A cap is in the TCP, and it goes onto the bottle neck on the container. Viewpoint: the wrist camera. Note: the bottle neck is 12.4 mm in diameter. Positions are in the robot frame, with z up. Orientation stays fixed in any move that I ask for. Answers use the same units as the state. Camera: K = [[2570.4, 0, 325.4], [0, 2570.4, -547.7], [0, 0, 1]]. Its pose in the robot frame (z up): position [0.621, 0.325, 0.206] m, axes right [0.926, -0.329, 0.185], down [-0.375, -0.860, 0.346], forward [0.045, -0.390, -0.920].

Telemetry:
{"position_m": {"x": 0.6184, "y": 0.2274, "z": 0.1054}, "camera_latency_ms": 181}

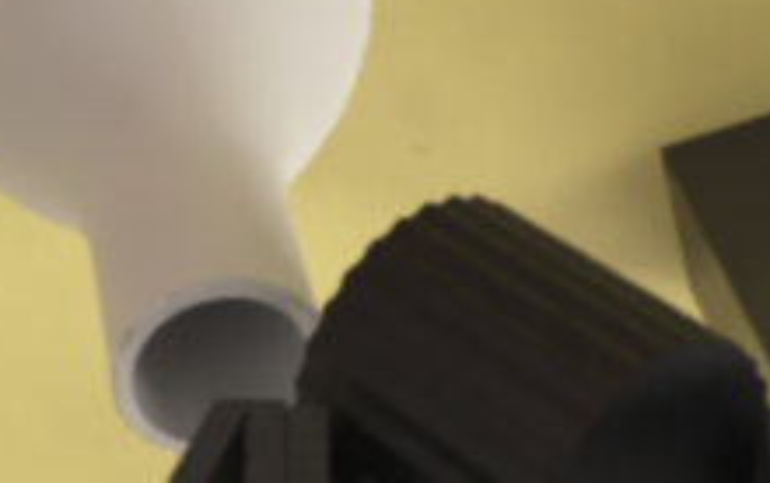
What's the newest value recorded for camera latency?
181 ms
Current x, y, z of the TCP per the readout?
{"x": 0.6184, "y": 0.2274, "z": 0.1054}
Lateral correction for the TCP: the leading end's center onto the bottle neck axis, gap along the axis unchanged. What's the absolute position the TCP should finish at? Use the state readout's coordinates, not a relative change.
{"x": 0.6074, "y": 0.2252, "z": 0.1054}
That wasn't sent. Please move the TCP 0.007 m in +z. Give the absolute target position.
{"x": 0.6184, "y": 0.2274, "z": 0.1124}
